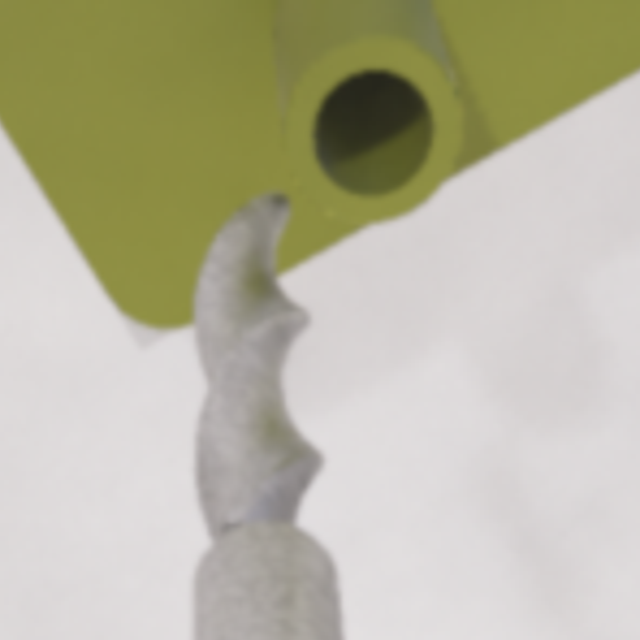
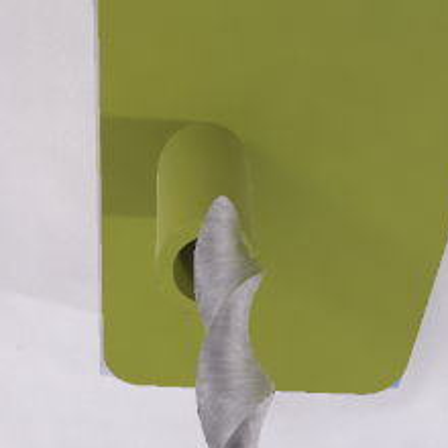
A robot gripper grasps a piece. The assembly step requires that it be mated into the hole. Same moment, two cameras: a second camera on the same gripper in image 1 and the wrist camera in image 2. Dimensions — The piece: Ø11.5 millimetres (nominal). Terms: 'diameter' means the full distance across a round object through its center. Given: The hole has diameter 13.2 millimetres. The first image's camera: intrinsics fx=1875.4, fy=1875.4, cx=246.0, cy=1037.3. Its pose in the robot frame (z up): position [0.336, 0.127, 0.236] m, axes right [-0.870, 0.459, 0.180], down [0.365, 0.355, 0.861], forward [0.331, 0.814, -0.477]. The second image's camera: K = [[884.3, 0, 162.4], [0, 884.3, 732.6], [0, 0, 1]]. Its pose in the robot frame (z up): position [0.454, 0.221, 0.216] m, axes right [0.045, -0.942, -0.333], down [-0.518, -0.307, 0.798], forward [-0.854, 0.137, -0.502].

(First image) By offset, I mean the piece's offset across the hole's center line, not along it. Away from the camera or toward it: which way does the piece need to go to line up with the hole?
toward
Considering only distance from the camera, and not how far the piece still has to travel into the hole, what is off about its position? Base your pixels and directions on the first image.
It is too far from the camera
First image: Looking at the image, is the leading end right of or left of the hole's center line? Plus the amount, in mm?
14.4 mm left
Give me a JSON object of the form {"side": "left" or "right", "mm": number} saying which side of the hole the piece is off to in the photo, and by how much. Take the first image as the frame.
{"side": "left", "mm": 14.4}
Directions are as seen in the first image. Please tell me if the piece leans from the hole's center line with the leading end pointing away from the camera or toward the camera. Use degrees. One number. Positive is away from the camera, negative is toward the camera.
0
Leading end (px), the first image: (248, 235)
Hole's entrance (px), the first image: (373, 134)
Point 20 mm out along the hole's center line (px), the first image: (386, 203)
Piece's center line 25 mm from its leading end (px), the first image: (253, 336)
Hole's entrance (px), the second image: (207, 270)
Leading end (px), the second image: (225, 229)
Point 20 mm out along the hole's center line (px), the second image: (209, 335)
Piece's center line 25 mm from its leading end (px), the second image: (231, 320)
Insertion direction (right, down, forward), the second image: [0.00, -0.85, 0.52]
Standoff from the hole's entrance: 12.5 mm
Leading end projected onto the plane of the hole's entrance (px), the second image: (223, 190)
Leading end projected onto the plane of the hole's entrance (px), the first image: (246, 191)
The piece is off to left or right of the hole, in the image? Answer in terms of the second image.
Right
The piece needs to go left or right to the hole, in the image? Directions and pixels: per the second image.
Left
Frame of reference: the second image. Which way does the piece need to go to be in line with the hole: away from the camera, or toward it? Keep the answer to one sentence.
It needs to go away from the camera.
